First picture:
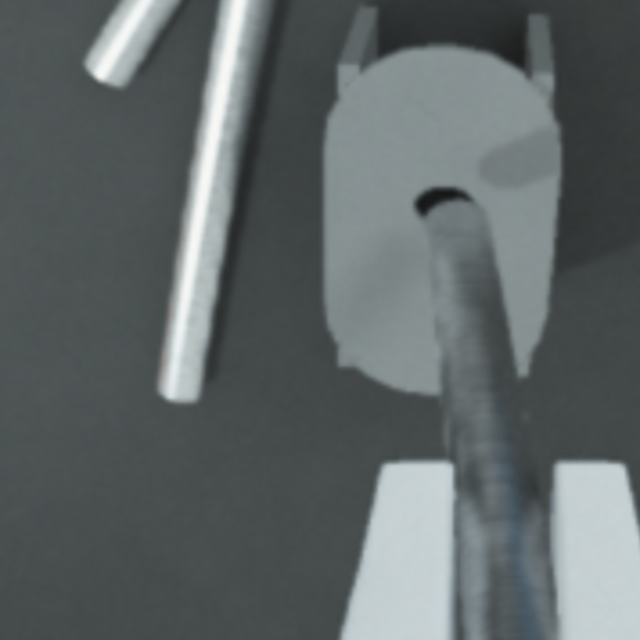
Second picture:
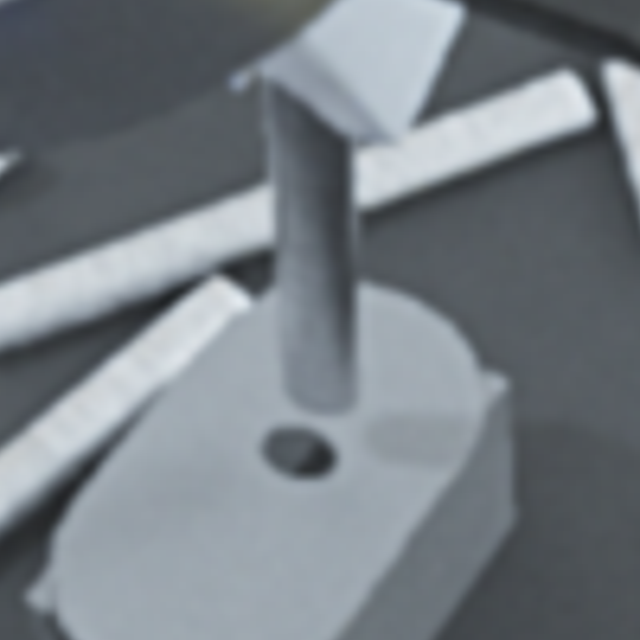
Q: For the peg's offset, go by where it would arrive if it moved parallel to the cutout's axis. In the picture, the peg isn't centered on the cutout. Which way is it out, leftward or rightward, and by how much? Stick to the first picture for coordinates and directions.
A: Rightward, 1.9 mm
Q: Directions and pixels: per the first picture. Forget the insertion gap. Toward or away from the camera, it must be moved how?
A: Away from the camera
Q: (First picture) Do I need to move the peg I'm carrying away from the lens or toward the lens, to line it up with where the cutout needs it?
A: I need to move it away from the lens.
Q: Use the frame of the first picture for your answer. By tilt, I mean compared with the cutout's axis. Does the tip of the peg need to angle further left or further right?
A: Further right
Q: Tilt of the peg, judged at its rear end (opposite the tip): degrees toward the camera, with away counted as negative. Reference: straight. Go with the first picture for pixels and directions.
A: -2°
